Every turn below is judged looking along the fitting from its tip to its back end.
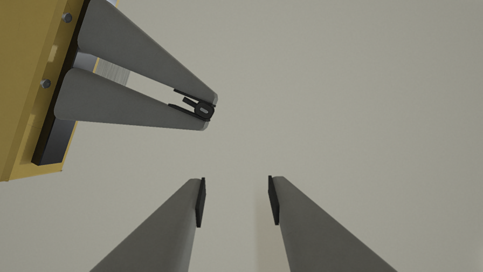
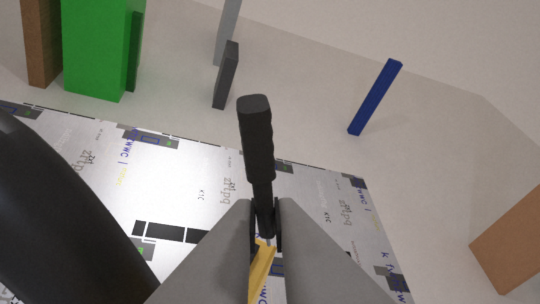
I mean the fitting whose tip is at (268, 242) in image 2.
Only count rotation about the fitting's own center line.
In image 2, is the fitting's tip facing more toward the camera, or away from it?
away

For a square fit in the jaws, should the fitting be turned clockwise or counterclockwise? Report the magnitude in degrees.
8.0 deg counterclockwise
